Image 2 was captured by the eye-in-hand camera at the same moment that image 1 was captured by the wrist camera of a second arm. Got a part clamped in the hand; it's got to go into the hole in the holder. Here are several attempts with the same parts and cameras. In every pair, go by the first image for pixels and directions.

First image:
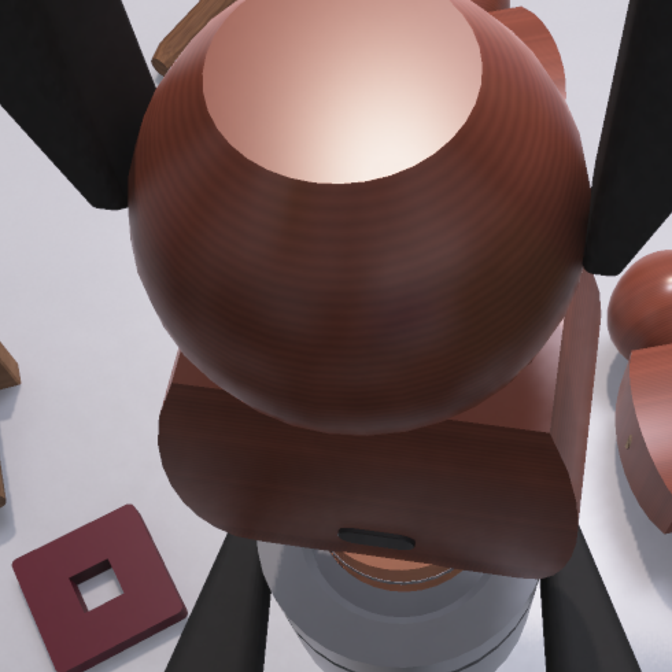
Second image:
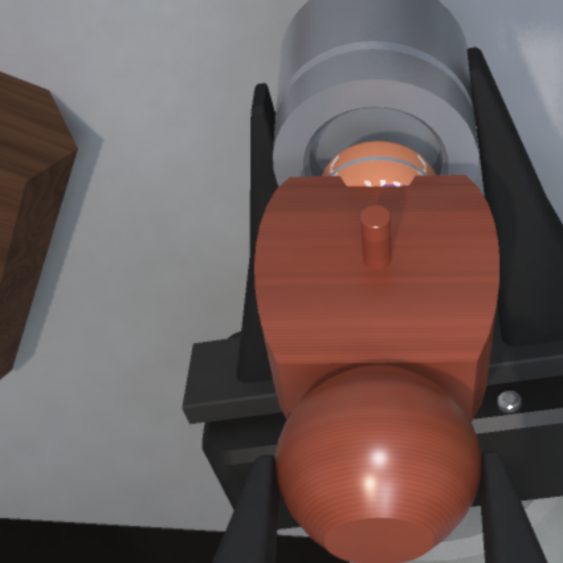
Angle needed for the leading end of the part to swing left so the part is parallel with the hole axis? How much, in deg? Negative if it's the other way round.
1
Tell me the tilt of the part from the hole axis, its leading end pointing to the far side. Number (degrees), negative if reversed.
0
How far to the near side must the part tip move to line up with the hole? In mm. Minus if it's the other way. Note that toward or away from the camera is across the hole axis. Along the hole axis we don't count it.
-0.2

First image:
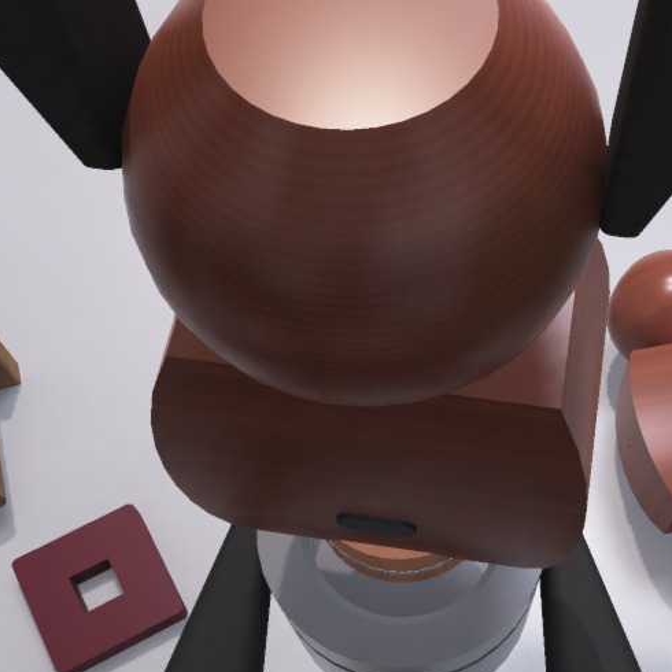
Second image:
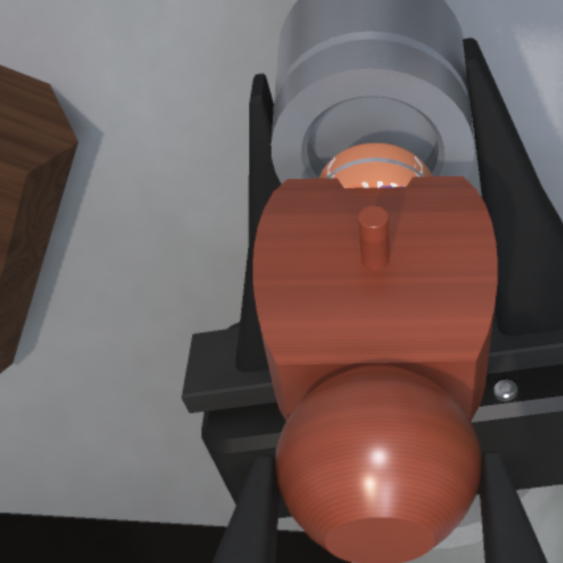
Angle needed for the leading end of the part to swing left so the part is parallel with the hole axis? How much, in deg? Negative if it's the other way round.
0
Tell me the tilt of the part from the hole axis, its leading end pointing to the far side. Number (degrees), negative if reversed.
0
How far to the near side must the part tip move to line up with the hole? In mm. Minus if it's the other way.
-0.1

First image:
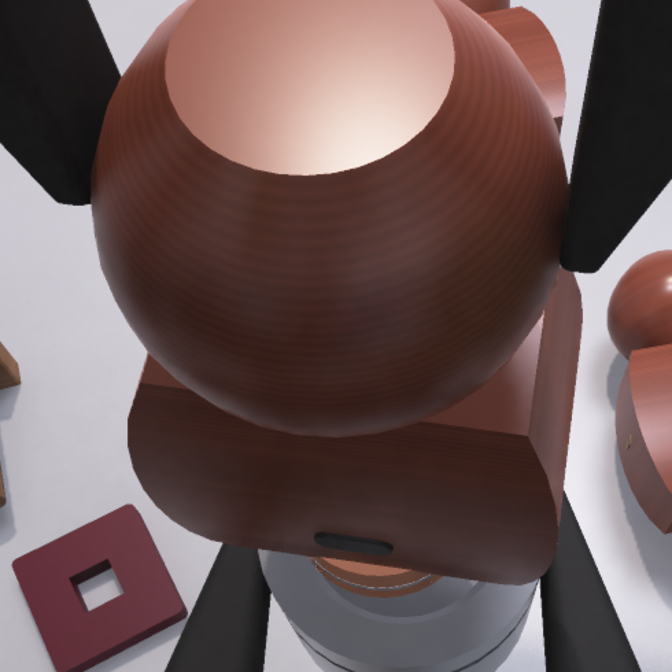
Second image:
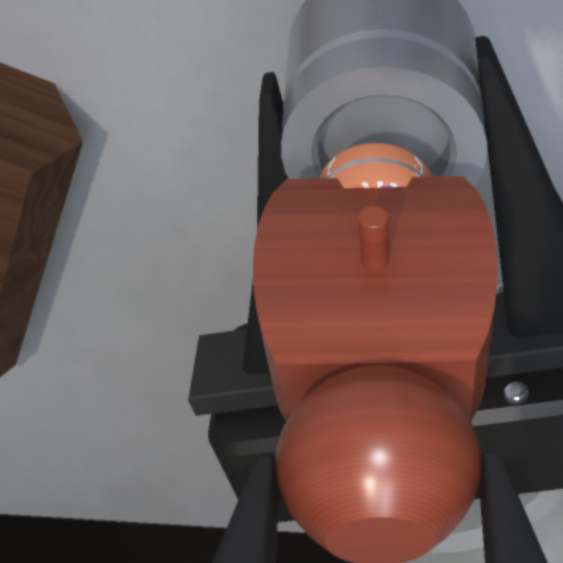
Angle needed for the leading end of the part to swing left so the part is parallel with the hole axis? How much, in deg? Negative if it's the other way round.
0
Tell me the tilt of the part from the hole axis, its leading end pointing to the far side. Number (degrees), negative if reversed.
0
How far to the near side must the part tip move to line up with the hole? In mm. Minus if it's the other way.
-1.0

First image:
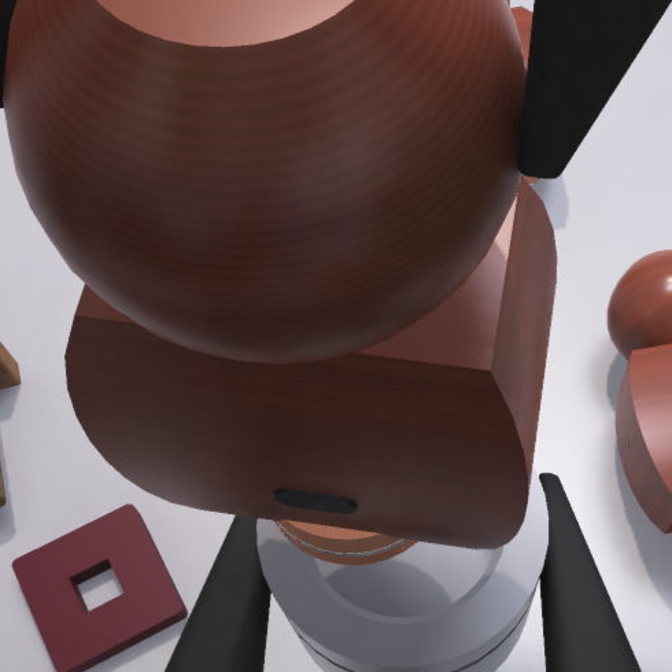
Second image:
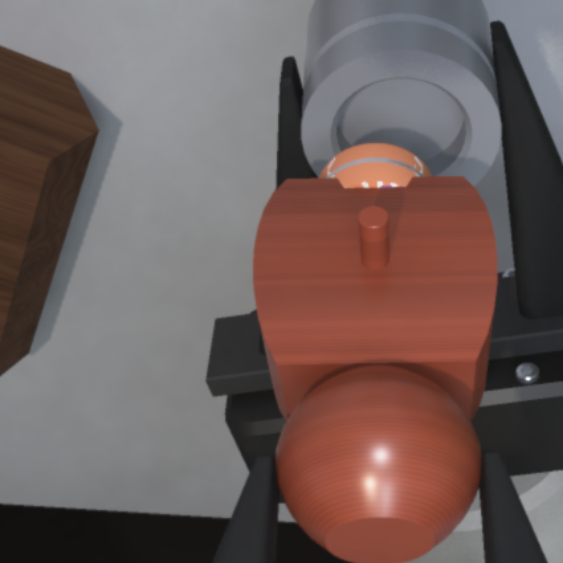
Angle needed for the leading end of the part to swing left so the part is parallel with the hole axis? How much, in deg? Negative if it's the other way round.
0
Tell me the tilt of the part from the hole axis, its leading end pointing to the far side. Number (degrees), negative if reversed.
0
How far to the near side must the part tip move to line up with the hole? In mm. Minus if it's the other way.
1.3

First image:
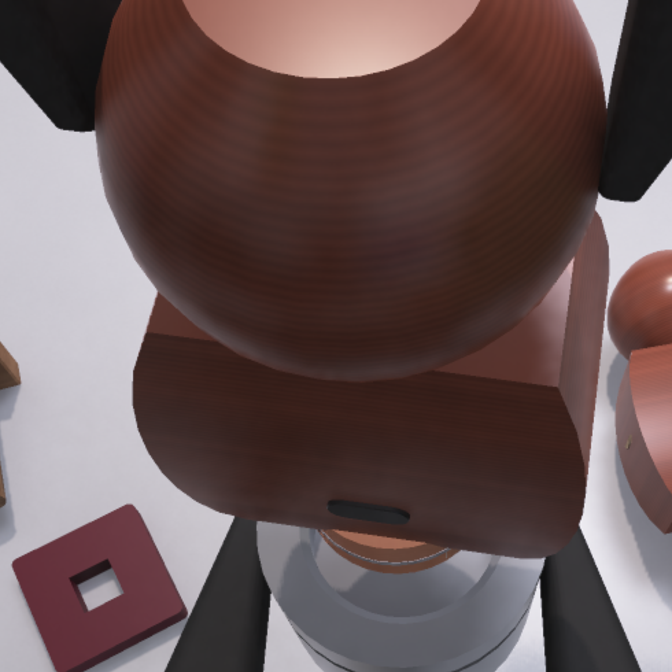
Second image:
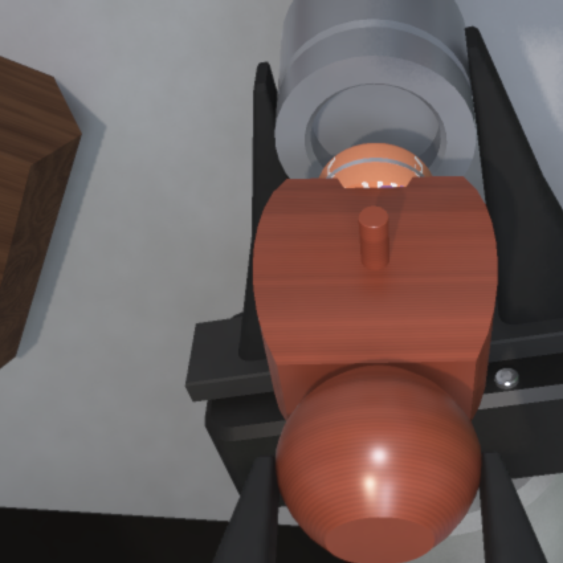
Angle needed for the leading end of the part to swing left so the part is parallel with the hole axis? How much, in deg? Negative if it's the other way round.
0
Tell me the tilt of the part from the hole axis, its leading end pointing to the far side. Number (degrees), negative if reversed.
0
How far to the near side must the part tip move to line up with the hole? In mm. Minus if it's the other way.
0.0
